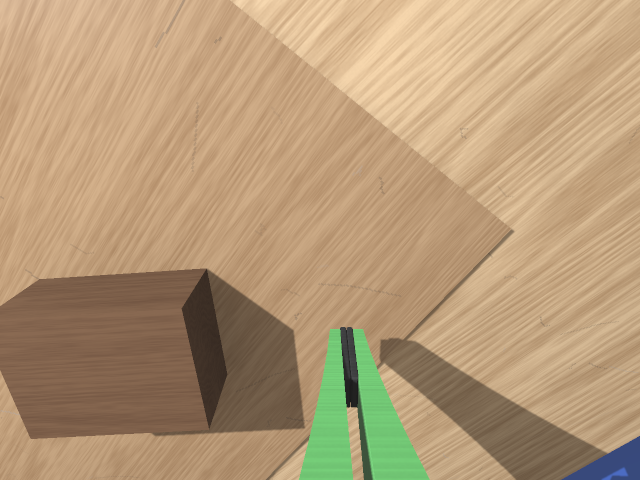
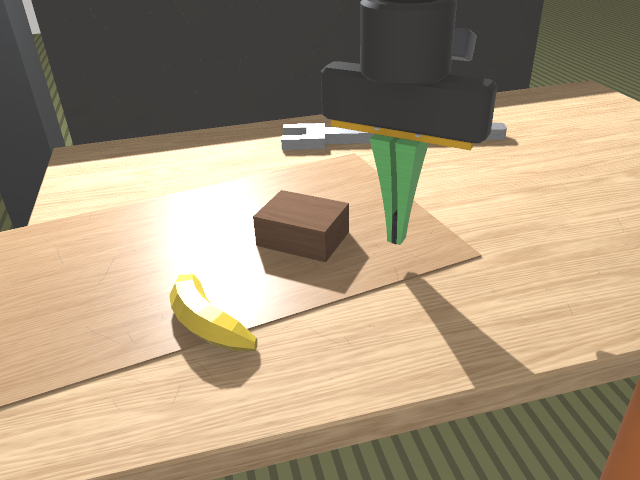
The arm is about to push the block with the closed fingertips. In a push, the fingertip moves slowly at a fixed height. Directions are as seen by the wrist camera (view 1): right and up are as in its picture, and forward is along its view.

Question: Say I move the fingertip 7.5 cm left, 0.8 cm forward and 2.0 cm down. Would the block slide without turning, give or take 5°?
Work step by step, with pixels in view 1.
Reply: The push goes from (345, 340) to (166, 383).
In view 1, it goes mostly left.
The center of mass is at (120, 351). Projected to the push's height, it's at (117, 356).
The push's line passes below the center of mass.
Pushing left, below the center of mass, turns it clockwise.
Answer: No.

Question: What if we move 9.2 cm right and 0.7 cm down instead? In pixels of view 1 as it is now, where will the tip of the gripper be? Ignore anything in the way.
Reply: (576, 358)

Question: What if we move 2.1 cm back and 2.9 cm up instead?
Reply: (349, 270)

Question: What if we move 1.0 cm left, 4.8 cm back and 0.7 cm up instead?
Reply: (320, 358)

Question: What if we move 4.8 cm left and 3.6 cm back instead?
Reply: (199, 369)
